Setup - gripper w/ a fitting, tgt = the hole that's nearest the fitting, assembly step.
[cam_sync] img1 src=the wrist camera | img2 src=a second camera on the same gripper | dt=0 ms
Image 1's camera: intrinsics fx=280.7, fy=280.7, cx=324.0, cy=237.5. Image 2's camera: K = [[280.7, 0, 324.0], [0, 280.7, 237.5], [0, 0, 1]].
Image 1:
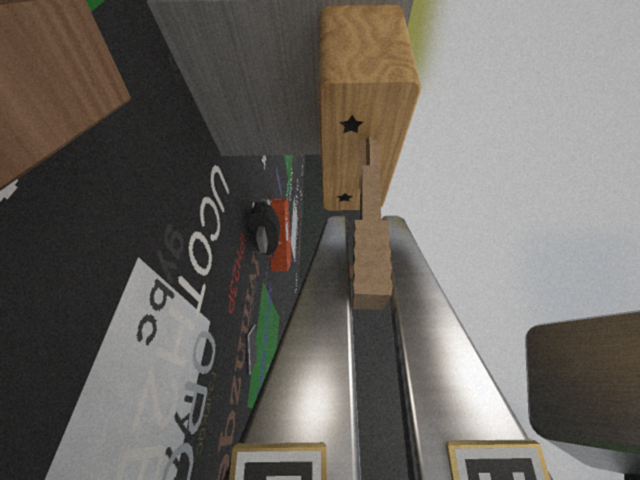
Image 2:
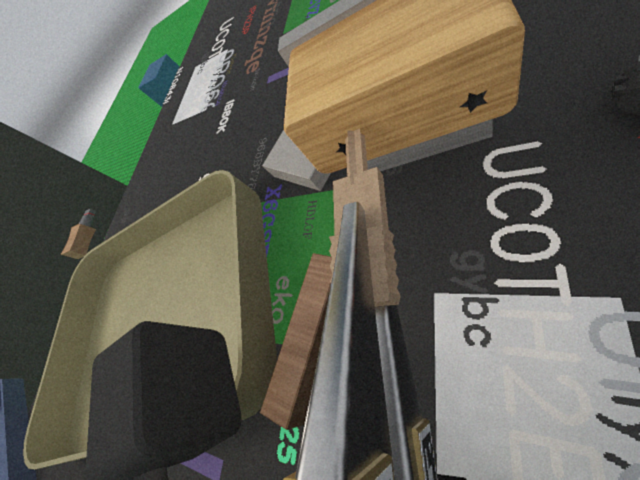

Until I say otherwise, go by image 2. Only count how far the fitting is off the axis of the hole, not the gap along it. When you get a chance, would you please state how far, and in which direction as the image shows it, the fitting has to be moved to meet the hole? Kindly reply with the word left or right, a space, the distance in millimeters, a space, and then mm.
left 3.0 mm
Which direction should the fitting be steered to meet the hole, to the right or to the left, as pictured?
It should be steered to the left.
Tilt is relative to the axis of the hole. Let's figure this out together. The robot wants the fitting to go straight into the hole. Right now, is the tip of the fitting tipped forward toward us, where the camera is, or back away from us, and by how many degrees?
Forward toward us, 4.5 degrees.
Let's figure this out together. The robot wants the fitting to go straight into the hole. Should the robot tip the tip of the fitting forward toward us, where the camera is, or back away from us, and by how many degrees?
Back away from us, 4.5 degrees.
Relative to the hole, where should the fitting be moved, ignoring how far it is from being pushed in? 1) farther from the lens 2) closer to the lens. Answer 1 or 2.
1
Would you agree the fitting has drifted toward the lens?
Yes
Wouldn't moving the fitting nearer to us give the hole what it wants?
No
